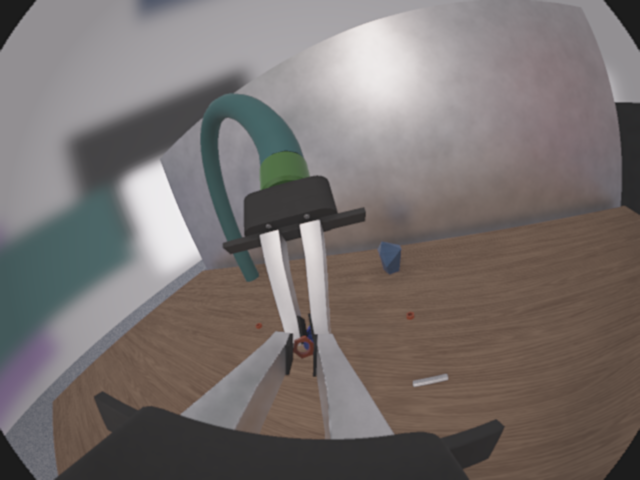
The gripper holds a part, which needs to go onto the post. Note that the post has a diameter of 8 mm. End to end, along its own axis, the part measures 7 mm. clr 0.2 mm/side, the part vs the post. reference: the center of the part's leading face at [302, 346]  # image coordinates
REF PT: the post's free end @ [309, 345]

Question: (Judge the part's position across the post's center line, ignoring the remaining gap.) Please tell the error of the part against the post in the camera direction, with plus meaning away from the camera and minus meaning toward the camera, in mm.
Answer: -1.6 mm

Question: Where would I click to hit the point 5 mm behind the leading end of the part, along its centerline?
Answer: [303, 347]

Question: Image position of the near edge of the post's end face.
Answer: [310, 340]

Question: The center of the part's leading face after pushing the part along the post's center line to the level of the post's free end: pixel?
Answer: [304, 342]

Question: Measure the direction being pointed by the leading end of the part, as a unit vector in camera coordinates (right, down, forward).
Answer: [-0.16, 0.28, 0.95]

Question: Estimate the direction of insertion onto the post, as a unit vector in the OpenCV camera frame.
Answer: [0.05, 0.11, 0.99]

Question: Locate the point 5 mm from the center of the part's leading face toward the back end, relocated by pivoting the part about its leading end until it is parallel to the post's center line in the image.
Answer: [301, 348]

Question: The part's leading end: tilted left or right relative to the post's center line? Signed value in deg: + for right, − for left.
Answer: -9

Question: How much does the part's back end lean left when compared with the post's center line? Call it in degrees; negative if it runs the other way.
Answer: -9

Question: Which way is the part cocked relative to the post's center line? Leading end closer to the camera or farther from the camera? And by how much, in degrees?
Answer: 13 degrees farther

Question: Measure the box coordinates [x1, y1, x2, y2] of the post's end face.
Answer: [303, 340, 314, 350]

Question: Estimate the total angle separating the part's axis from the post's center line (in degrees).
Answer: 16
